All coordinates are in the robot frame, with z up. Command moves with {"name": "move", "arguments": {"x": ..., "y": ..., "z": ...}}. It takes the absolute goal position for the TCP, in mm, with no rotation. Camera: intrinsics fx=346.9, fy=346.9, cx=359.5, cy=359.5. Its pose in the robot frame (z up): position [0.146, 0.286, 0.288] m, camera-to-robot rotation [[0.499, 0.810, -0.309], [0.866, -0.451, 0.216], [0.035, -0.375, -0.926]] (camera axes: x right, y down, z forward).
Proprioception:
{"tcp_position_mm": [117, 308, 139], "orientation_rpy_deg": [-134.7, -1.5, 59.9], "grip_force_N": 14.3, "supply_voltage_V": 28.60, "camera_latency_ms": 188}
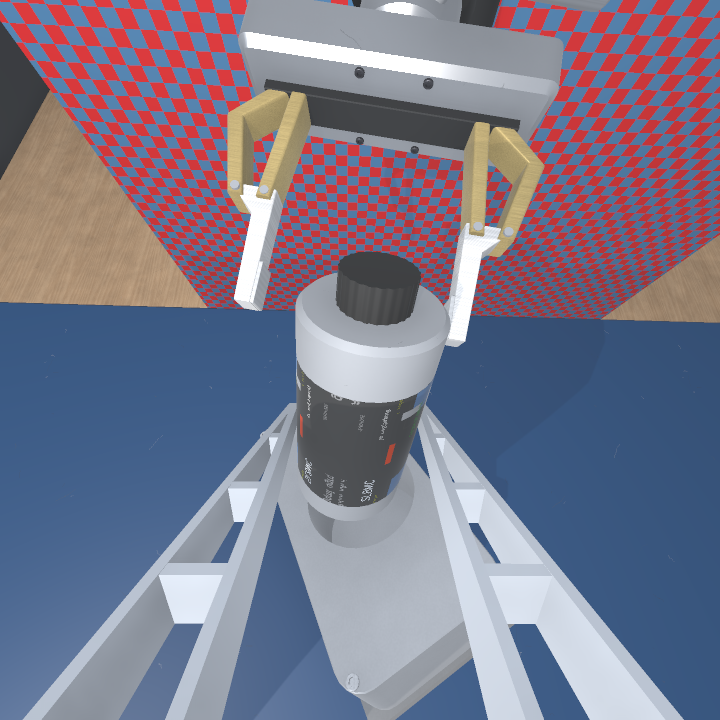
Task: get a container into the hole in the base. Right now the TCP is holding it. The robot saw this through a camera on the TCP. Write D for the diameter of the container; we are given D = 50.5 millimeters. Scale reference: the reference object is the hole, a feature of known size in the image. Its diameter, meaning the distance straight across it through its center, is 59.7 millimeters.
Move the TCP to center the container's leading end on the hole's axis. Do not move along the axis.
{"name": "move", "arguments": {"x": 116, "y": 310, "z": 138}}
